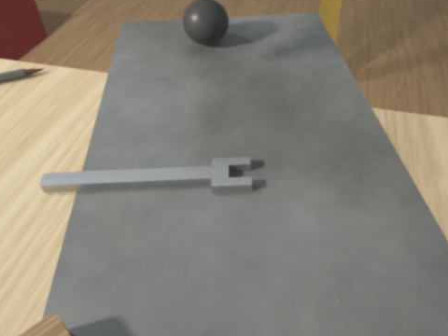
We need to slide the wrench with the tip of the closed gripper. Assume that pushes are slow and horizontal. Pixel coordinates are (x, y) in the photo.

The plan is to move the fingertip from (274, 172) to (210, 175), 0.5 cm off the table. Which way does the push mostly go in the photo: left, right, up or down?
left

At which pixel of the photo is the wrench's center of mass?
(157, 177)

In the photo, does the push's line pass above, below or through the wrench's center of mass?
Through it

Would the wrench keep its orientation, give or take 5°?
Yes
